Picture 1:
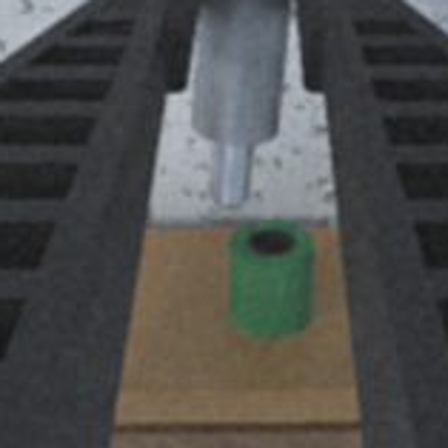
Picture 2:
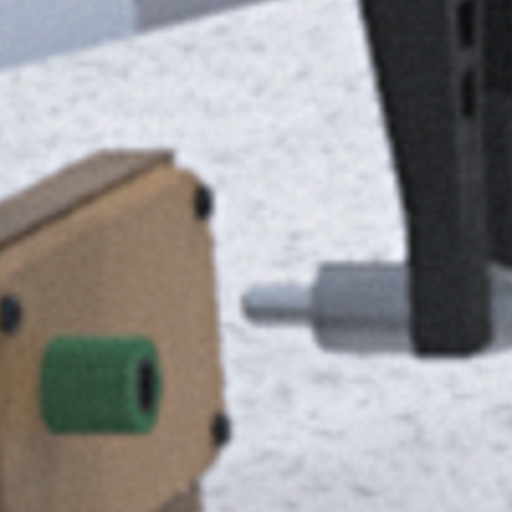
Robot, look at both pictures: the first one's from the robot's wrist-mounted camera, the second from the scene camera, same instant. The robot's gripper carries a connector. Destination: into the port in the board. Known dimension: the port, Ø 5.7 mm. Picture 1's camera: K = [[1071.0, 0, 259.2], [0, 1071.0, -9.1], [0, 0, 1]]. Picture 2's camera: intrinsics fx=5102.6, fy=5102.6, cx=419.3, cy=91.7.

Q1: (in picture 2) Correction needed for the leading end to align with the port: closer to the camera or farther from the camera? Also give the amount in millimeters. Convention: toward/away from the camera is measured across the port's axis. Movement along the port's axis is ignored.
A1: Closer, 3.9 mm

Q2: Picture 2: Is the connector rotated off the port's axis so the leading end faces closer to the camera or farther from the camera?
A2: Farther

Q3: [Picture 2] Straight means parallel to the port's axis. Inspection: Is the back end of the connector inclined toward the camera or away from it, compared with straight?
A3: The back end is inclined 5.0° toward the camera.
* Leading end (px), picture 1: (228, 200)
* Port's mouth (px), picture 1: (271, 242)
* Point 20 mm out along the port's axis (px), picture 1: (271, 116)
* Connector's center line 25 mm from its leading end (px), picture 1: (244, 24)
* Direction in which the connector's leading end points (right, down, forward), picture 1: [-0.09, 0.94, 0.32]
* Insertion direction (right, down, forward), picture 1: [0.00, 0.95, 0.33]
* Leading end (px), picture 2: (247, 305)
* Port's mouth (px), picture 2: (145, 385)
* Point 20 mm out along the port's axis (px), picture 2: (296, 385)
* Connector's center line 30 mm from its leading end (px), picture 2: (469, 310)
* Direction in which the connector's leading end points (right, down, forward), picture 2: [-0.92, 0.00, 0.39]
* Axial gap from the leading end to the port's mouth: 12.1 mm
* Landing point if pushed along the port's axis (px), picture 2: (156, 306)
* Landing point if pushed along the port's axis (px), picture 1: (229, 278)
